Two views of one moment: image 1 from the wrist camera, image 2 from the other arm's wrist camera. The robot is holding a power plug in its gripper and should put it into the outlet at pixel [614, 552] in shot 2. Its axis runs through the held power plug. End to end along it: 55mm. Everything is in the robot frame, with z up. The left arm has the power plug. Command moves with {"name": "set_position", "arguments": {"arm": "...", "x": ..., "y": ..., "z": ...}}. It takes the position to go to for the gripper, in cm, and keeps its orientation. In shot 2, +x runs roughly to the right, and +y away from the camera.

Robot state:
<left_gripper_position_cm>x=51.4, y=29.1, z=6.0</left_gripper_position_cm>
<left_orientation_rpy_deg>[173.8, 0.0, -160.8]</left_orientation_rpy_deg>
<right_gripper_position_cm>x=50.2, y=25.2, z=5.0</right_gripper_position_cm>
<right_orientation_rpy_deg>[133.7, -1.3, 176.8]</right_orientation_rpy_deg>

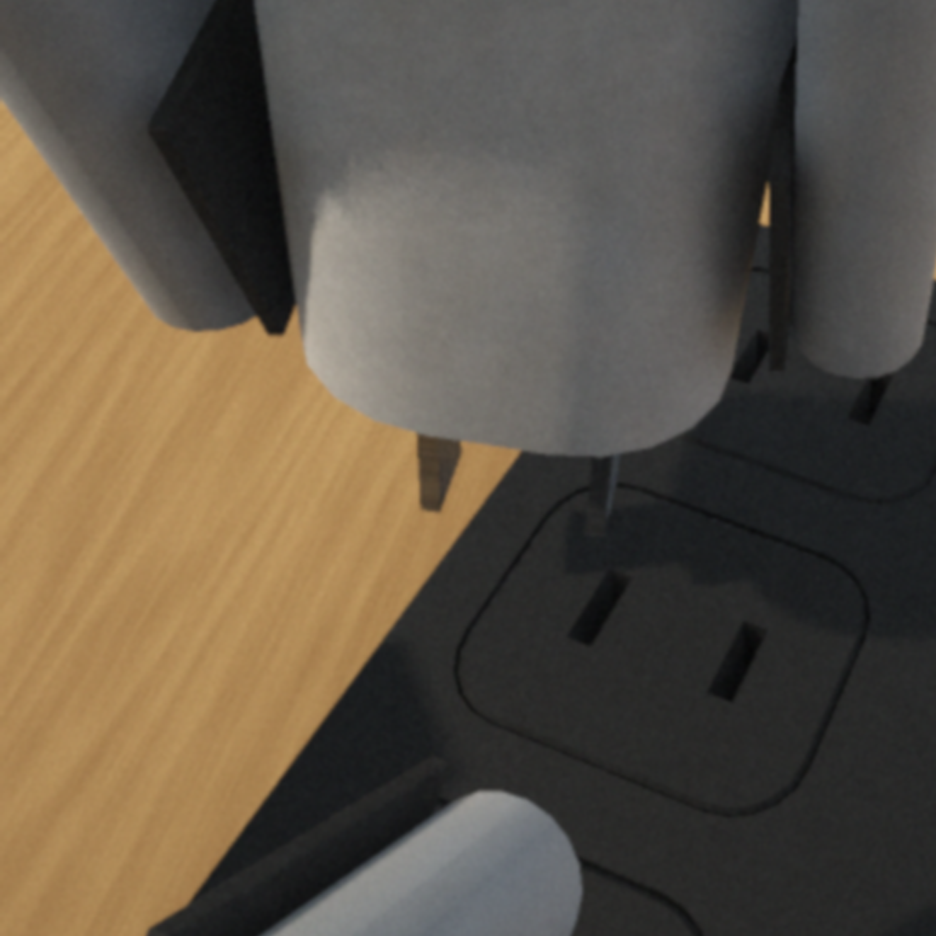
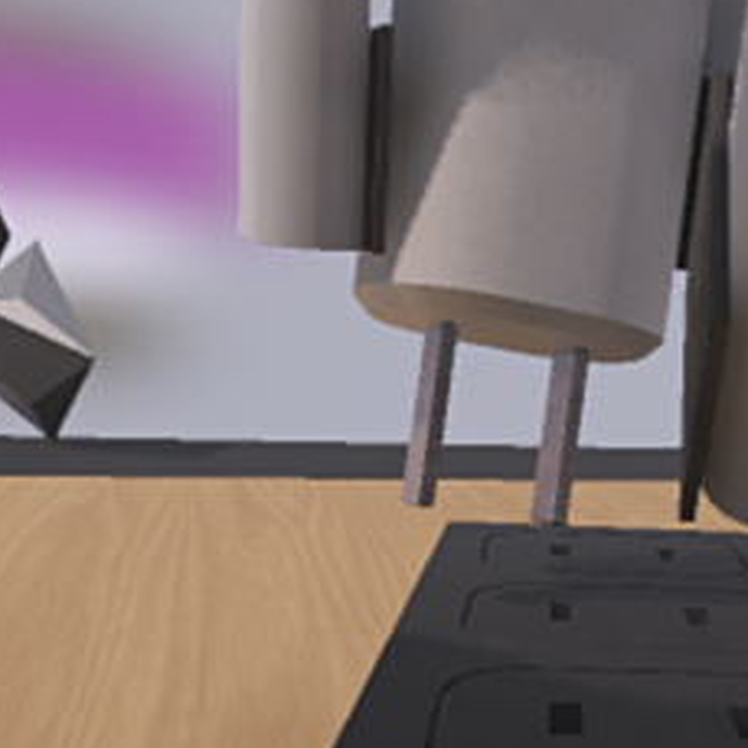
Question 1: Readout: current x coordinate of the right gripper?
50.2
